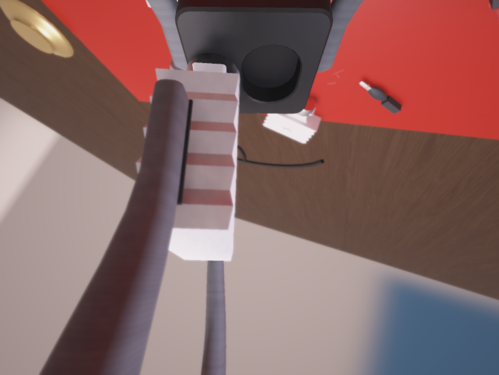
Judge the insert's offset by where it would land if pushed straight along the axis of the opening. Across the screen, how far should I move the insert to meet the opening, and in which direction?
20.0 mm to the right
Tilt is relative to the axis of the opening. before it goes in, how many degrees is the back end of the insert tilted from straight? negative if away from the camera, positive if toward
+2°
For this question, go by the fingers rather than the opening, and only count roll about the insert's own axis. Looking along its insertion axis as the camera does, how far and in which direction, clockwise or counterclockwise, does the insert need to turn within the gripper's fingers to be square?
It needs to turn 4° counterclockwise in the fingers.
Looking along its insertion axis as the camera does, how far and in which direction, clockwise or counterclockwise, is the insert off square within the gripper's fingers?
It's 4° clockwise off square in the fingers.
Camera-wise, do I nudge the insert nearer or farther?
nearer
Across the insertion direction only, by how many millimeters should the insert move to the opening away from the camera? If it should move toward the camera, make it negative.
-2.1 mm
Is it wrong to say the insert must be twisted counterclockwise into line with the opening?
No
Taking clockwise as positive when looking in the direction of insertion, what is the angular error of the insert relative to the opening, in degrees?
3°
